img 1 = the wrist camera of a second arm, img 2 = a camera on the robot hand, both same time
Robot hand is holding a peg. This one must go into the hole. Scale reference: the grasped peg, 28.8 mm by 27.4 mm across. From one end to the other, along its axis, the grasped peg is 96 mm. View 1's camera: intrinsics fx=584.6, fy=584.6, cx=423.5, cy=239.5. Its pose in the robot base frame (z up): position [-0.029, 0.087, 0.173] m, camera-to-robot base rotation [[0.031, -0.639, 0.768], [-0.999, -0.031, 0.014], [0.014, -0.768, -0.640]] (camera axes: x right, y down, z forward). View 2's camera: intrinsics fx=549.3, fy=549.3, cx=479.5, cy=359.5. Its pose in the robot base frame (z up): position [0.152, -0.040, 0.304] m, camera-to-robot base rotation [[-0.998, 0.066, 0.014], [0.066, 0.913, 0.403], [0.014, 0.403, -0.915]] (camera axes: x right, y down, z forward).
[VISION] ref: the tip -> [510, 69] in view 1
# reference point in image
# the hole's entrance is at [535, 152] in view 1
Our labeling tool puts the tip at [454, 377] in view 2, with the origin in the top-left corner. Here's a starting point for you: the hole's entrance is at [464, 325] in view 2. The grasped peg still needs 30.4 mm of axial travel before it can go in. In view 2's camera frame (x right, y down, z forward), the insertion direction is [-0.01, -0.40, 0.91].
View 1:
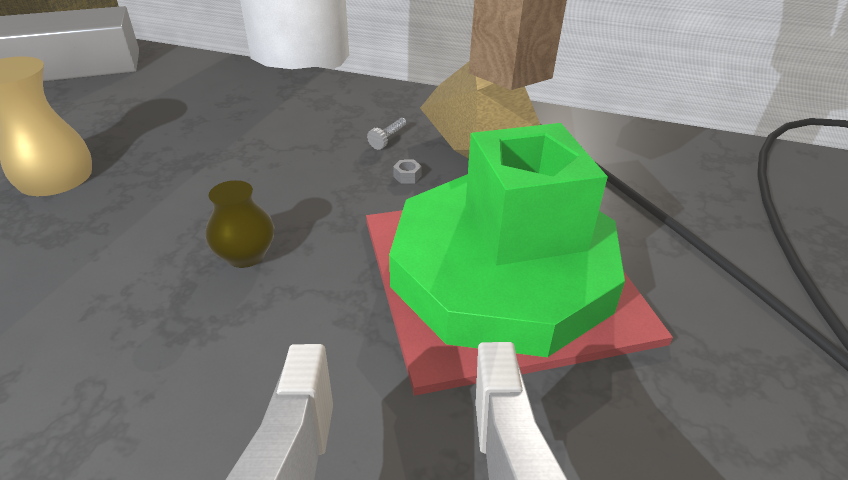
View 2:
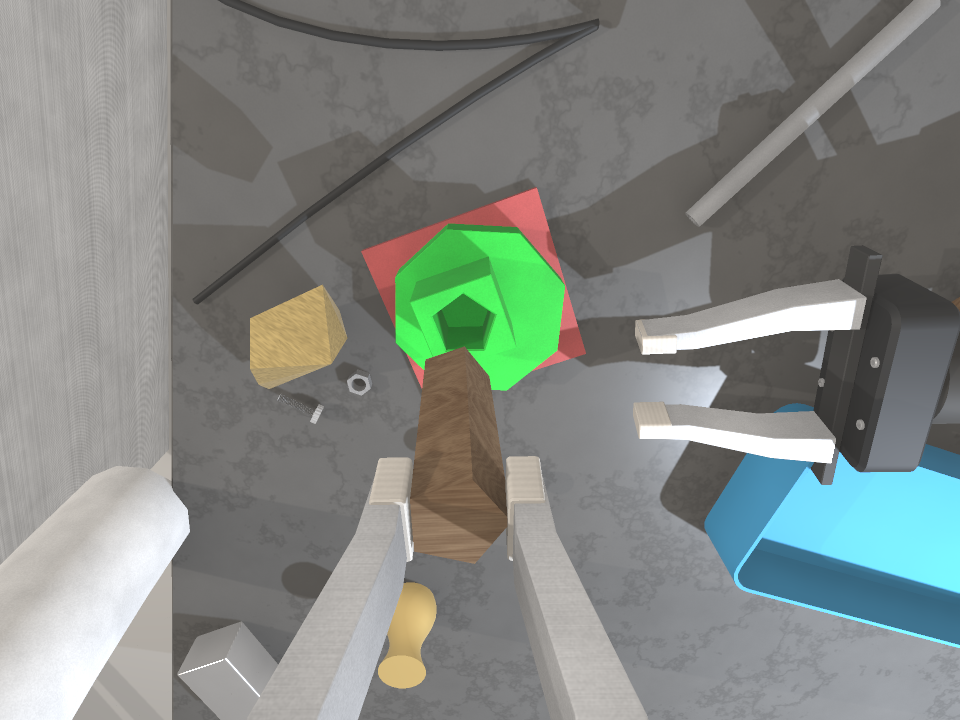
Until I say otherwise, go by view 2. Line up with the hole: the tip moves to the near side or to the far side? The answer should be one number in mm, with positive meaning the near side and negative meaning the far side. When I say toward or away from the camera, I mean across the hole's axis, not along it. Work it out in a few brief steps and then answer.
View 2: tip at [454, 377], hole at [464, 325]
View 1: tip at [510, 69], hole at [535, 152]
Let g be the gap along the axis, d the offset away from view 2's camera, and s the offset to the right in view 2
s ≈ -3.0 mm
In view 2 it looks 22.7 mm out along the axis: 0.35 g + 0.94 d + 0.02 s = 22.7
In view 1 it looks 27.2 mm out along the axis: 0.86 g - 0.03 d - 0.51 s = 27.2
Solving: g = 30.3 mm, d = 12.9 mm
Answer: +12.9

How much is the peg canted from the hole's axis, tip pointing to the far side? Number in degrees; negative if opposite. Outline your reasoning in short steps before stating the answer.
If it were straight, the peg would be seen about 26° from end-on
It's seen about 25° from end-on
Its tail end leans 26 - 25 = 1° to the near side, so its tip points to the far side
Answer: +1

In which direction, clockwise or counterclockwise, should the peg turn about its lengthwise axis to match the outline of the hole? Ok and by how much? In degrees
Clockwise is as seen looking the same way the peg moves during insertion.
19° counterclockwise

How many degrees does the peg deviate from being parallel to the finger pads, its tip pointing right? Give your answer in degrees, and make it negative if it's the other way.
-3

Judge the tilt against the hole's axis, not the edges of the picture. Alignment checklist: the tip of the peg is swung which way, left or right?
left

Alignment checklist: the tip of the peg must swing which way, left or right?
right
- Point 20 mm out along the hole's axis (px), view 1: [543, 104]
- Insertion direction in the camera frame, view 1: [-0.01, 0.77, 0.64]
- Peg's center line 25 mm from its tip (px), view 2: [455, 404]
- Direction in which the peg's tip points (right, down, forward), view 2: [-0.05, -0.39, 0.92]
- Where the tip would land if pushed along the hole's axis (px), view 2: [456, 350]
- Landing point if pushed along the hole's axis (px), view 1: [501, 145]
